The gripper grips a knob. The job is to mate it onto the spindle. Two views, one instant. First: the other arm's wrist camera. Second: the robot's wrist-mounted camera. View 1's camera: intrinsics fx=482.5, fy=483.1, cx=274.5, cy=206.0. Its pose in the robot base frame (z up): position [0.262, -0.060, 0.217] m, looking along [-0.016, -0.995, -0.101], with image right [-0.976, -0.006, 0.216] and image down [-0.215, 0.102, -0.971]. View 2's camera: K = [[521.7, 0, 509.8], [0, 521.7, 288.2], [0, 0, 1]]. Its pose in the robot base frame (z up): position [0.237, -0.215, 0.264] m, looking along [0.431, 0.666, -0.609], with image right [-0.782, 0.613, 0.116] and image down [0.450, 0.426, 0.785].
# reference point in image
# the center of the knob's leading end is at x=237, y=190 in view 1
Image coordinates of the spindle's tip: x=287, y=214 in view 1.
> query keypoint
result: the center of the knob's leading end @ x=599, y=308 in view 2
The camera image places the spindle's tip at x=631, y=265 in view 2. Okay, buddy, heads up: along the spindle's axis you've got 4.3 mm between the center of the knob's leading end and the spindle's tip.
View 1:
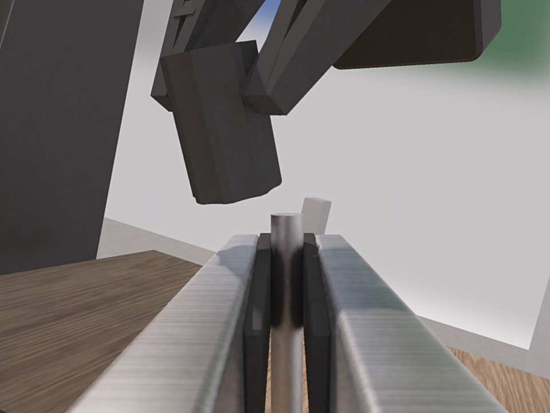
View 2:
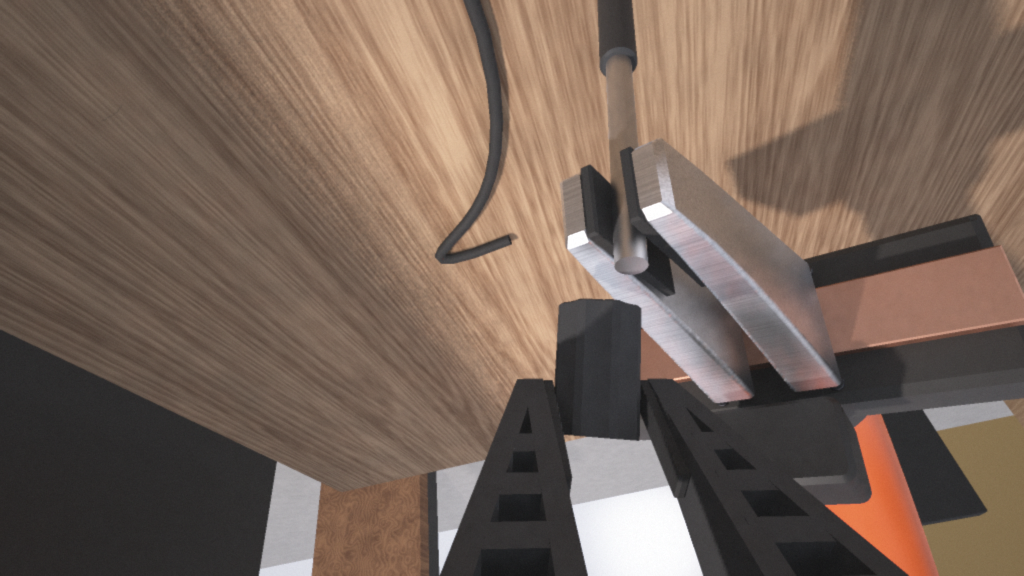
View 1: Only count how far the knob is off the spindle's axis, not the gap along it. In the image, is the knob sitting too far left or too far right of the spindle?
Left

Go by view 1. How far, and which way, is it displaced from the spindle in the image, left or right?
8.4 mm left

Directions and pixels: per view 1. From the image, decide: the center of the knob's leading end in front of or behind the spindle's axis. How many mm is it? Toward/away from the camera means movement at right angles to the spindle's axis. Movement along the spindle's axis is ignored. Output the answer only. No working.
3.3 mm in front

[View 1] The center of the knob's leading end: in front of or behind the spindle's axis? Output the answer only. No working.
in front

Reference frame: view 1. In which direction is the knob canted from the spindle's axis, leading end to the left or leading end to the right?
right

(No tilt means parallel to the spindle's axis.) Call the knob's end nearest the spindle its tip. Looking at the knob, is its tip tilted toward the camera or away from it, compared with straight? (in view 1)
away
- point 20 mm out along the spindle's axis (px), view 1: x=287, y=98
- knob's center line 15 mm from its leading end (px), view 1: x=218, y=100
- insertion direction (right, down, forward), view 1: [0.00, 1.00, 0.09]
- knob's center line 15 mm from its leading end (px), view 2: x=596, y=391
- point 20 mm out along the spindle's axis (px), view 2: x=638, y=374
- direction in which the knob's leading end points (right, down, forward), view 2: [0.08, -0.96, 0.26]
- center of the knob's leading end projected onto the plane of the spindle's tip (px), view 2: x=599, y=287
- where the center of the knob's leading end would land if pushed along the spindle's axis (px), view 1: x=237, y=216
